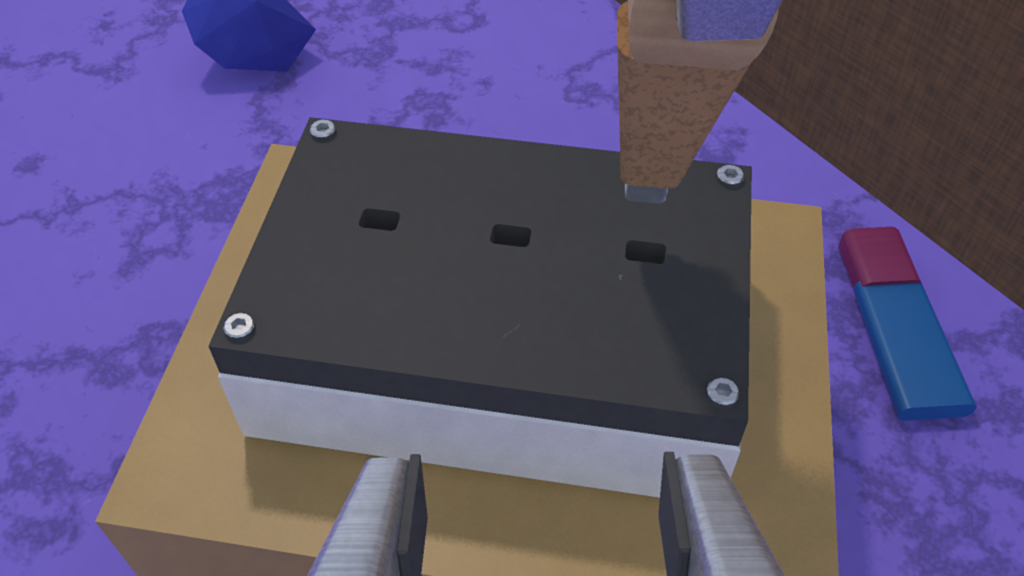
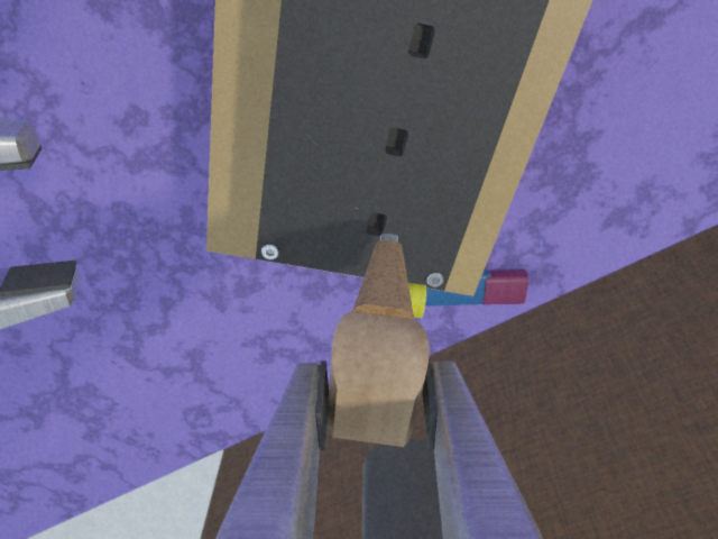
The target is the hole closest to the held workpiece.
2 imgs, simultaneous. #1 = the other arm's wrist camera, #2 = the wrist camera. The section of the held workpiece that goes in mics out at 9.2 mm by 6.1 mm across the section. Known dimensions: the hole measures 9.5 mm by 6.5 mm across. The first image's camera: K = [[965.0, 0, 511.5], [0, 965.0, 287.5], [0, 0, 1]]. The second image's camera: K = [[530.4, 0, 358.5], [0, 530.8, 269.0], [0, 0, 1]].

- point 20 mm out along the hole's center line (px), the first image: [655, 192]
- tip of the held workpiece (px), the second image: [388, 244]
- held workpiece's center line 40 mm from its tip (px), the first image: [678, 58]
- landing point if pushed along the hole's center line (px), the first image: [637, 239]

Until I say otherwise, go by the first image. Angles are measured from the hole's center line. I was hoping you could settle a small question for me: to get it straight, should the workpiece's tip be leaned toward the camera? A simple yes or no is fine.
Yes

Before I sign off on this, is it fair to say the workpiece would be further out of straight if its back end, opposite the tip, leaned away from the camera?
No

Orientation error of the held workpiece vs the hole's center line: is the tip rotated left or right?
left

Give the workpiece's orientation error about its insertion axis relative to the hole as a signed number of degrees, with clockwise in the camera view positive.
-6°

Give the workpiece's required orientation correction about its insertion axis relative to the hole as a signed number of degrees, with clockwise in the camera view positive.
6°

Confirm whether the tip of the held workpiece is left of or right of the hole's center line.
left

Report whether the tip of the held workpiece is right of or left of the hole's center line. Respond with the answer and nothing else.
left
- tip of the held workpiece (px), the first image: [644, 192]
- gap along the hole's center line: 16.1 mm
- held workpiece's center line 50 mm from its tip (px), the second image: [378, 350]
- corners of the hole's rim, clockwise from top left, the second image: [370, 211], [387, 214], [382, 236], [365, 233]
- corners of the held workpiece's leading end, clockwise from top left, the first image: [625, 181], [663, 184], [664, 203], [625, 200]

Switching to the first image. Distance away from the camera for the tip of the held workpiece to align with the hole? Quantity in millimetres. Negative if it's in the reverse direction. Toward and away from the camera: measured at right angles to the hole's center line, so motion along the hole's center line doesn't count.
-3.5
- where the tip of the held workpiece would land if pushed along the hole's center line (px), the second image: [387, 221]
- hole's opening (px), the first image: [645, 251]
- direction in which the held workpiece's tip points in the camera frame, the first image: [-0.05, 0.56, 0.83]

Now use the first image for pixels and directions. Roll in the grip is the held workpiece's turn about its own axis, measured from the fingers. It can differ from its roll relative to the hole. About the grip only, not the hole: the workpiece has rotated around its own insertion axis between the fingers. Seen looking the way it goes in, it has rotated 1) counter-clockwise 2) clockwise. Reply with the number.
2

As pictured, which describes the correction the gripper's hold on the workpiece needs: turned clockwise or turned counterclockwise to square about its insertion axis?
It needs to be turned counterclockwise.
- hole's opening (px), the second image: [376, 224]

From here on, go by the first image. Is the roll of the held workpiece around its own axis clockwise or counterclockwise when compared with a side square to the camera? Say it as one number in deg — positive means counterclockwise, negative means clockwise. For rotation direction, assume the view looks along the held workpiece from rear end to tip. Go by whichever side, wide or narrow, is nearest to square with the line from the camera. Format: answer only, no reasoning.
12

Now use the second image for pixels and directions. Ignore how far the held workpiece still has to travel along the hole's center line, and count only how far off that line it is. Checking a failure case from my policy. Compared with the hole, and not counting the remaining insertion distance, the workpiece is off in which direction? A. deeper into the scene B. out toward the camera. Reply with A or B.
B

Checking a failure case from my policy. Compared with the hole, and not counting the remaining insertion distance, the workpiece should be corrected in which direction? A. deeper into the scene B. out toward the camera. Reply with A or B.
A
